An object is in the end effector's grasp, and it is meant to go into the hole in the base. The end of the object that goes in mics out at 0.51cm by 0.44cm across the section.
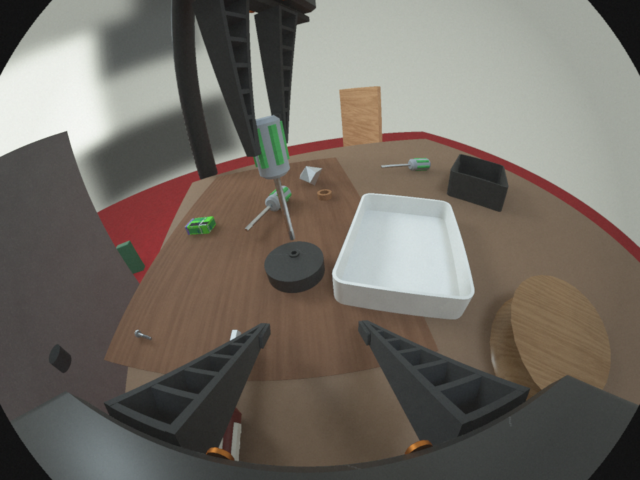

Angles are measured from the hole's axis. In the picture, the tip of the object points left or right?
right
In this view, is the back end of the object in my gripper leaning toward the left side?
Yes
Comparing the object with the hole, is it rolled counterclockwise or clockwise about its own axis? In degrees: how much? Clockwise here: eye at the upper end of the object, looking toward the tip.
Can't tell exactly from this view: somewhere between 39° clockwise and 27° counterclockwise. I'd look again from closer, or from another side.
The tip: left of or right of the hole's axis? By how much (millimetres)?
right, 1.3 mm
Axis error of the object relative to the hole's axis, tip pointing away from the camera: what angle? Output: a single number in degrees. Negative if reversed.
1
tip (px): (292, 238)
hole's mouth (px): (293, 252)
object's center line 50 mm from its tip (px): (278, 186)
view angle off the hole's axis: 52°
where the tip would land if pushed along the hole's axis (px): (295, 251)
